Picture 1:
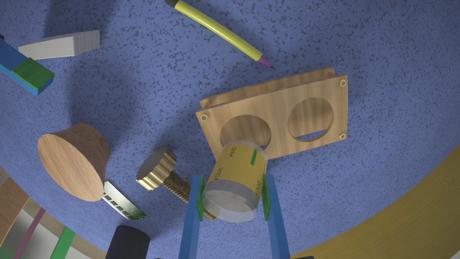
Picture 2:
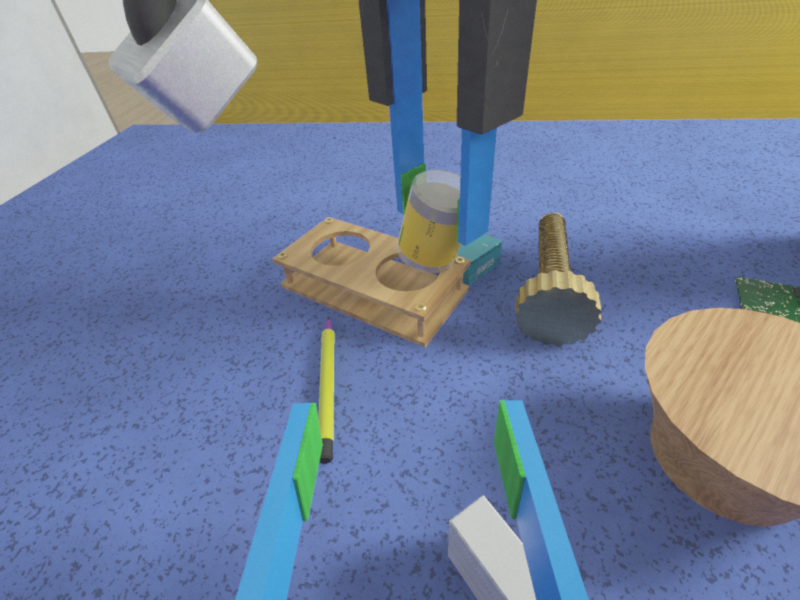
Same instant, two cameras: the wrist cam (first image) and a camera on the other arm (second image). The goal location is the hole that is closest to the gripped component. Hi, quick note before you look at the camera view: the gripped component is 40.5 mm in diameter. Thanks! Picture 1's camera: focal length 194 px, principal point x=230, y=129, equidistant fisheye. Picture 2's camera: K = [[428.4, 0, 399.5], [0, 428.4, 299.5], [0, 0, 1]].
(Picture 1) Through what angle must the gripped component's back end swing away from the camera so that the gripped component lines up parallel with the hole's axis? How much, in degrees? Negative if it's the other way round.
-3

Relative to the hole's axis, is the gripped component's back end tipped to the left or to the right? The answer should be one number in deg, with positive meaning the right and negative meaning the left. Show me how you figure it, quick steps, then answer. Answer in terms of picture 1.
Leading end at x=244, y=156
50 mm back along its center line: x=228, y=204
If it were straight, that would be at x=248, y=203
The difference has a component of 20.3 px to the left
At about 1.45 px/mm, that's 20.3 / 1.45 = 14.0 mm
Its back end leans asin(14.0 / 50) = 16° that way, so its leading end points to the right
Answer: -16

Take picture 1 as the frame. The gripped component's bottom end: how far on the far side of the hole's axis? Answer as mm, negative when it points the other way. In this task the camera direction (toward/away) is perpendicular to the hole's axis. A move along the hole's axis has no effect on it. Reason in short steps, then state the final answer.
Picture 1: leading end at x=244, y=156, hole at x=245, y=137
Picture 2: leading end at x=425, y=253, hole at x=407, y=270
Let g be the gap along the axis, d the offset away from picture 1's camera, and s the offset to the right in picture 1
s ≈ -2.6 mm
In picture 1 it looks 16.2 mm out along the axis: 0.57 g + 0.82 d + 0.01 s = 16.2
In picture 2 it looks 10.5 mm out along the axis: 0.79 g + 0.45 d + 0.42 s = 10.5
Solving: g = 5.6 mm, d = 15.9 mm
Answer: 15.9
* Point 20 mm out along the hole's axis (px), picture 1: x=247, y=152
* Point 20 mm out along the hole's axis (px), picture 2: x=406, y=245
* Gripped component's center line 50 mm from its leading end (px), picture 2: x=444, y=194
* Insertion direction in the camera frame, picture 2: [0.06, 0.74, 0.67]
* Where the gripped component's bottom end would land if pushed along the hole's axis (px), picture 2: x=425, y=260
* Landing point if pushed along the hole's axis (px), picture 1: x=244, y=152
